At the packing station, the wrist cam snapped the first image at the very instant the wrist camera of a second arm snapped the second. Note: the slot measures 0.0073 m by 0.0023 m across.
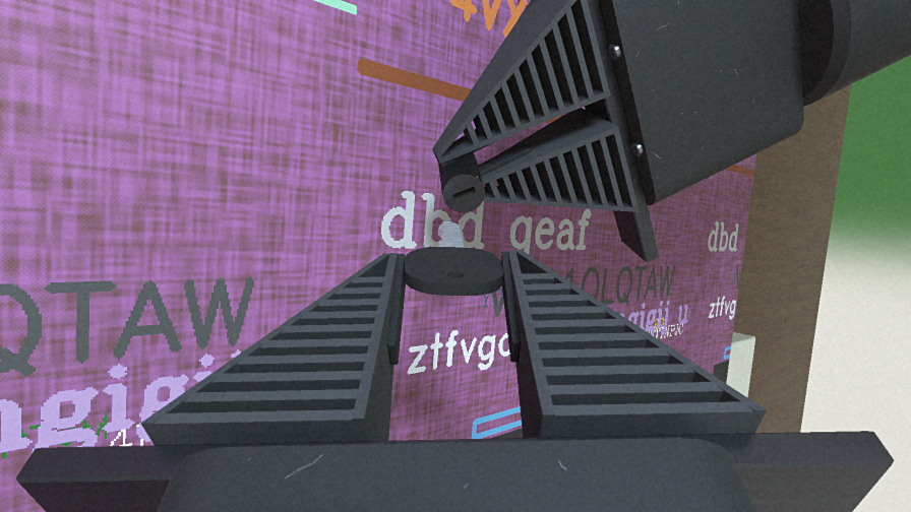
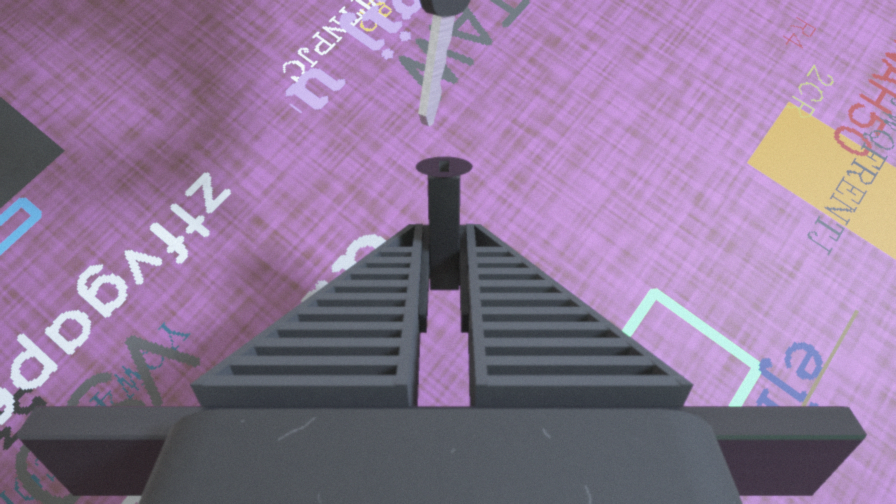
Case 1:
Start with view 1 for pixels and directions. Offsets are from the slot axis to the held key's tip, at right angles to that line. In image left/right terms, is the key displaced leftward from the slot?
Yes
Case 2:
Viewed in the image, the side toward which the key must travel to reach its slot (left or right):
Right
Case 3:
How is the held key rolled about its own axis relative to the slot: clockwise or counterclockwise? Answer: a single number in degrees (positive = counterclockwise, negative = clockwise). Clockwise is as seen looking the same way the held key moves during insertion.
-25
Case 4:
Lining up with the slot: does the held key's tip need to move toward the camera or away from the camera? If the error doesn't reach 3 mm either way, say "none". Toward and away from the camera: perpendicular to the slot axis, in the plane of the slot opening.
toward
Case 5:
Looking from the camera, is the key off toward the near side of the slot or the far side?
Far side
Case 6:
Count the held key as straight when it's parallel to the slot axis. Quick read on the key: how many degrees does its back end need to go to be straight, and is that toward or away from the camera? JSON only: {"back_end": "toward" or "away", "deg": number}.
{"back_end": "away", "deg": 10}
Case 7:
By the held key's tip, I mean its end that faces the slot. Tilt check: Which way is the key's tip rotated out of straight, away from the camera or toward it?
The tip is rotated 10° away from the camera.
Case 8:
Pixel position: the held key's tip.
(446, 224)
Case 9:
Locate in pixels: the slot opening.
(464, 193)
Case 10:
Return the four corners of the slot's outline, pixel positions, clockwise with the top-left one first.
(451, 195), (473, 186), (476, 192), (454, 201)
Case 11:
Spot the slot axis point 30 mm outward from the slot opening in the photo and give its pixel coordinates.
(473, 242)
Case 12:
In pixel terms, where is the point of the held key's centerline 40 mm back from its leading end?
(454, 276)
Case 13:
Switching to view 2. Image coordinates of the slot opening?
(444, 166)
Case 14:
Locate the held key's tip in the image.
(427, 124)
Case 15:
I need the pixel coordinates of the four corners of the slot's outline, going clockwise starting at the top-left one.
(439, 160), (449, 160), (449, 172), (438, 172)
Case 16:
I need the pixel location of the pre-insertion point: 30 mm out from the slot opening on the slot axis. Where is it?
(443, 23)
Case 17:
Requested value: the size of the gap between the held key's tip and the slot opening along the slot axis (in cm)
0.7 cm
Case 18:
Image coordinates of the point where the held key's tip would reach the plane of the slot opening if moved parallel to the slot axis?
(427, 154)
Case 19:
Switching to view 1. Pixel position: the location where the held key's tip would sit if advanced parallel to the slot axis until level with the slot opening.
(445, 213)
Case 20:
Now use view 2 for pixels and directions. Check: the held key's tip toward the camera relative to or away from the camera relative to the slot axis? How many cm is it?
away, 0.8 cm
